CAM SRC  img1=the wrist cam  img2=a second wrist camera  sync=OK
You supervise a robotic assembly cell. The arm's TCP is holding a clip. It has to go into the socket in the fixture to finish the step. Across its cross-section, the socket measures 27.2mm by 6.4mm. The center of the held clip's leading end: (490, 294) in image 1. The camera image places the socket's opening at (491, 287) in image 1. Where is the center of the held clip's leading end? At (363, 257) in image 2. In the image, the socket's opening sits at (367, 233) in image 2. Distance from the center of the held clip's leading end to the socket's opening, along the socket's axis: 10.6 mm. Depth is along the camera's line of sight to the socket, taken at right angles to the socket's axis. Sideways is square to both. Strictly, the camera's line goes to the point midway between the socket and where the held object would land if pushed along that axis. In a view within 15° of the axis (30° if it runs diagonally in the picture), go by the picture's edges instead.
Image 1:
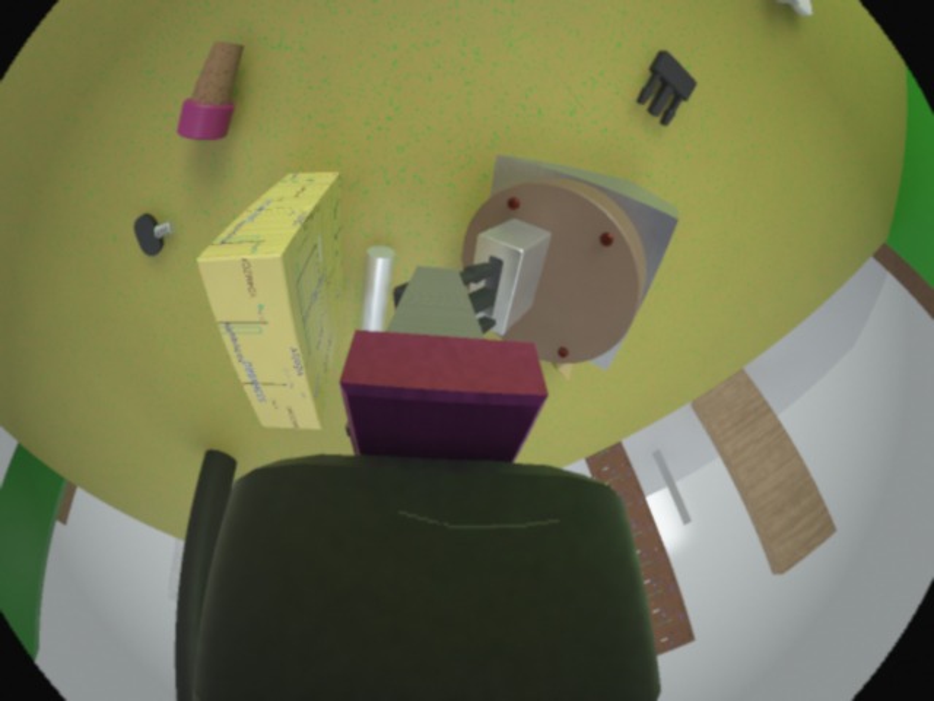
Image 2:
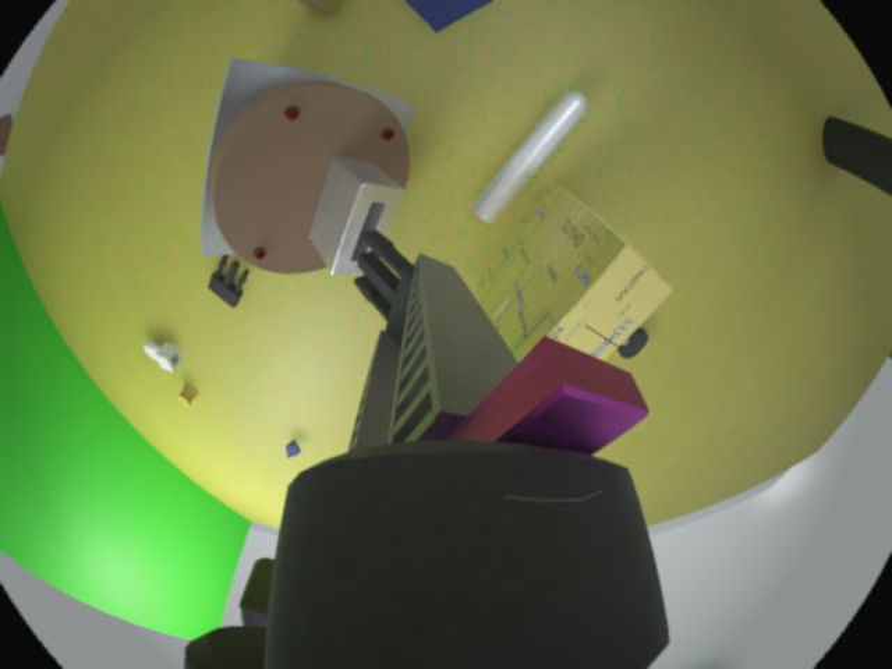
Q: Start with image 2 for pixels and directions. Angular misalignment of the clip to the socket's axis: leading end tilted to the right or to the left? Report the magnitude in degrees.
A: left, 4.5°
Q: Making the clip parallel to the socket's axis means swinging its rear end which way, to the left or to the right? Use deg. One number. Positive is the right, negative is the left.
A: -4.5
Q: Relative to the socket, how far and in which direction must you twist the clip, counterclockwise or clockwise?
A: Twist it 11.9° clockwise.
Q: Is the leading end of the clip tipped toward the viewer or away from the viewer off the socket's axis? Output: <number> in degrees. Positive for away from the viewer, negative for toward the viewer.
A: -6.9
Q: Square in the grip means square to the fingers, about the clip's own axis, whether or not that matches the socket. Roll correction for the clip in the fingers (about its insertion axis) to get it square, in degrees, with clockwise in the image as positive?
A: 11.9°
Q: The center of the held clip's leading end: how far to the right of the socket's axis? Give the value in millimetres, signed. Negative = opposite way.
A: -6.5
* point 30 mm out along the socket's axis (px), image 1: (445, 321)
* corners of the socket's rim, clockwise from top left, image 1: (489, 254), (504, 260), (492, 317), (479, 311)
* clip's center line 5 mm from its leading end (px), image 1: (481, 299)
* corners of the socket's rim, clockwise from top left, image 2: (372, 201), (386, 203), (363, 261), (349, 261)
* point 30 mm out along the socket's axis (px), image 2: (406, 281)
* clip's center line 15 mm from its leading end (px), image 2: (387, 283)
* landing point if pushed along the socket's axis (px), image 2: (352, 241)
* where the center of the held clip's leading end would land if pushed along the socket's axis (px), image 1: (504, 284)
